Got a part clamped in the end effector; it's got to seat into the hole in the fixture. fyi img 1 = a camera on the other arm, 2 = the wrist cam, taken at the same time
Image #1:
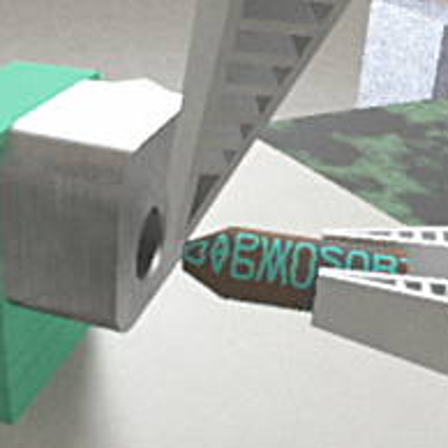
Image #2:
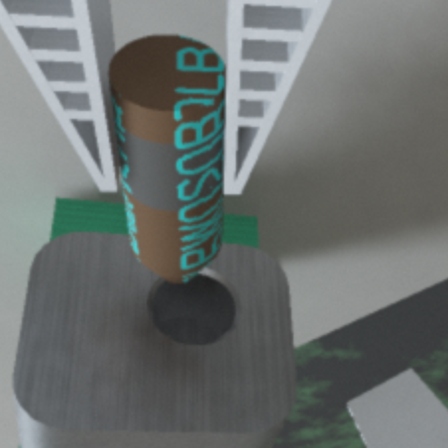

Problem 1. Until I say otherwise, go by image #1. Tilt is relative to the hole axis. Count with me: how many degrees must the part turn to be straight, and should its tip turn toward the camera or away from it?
7 degrees, away from the camera.
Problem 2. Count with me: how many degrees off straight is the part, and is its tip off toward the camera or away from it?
7 degrees, toward the camera.
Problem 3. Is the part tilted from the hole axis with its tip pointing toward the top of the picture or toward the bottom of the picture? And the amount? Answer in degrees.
4 degrees down
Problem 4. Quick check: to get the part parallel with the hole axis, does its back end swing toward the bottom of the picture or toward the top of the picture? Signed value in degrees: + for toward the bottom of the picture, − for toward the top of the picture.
4
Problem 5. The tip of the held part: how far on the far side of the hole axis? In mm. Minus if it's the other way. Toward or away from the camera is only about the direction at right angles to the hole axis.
6
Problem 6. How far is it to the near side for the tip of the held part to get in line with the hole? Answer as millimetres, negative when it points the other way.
6
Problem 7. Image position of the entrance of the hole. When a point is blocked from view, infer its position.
(151,243)
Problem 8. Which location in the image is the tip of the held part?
(183,255)
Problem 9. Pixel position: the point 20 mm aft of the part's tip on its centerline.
(258,267)
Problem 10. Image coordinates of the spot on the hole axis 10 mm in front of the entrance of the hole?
(187,251)
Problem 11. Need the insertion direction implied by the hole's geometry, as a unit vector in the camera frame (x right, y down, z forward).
[-0.94, -0.23, 0.26]
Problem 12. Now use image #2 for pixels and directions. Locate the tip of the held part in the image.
(178,269)
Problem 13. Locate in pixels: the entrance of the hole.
(195,304)
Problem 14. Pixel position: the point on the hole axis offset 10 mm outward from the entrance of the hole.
(200,280)
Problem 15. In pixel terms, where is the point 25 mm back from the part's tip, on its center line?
(174,198)
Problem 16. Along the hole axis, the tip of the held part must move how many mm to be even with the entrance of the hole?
7 mm
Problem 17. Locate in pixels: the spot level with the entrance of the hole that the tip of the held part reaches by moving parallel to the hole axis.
(175,288)
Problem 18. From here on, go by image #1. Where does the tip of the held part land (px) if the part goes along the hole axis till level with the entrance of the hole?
(157,250)
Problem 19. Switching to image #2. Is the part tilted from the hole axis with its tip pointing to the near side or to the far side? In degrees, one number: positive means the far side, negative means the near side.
1
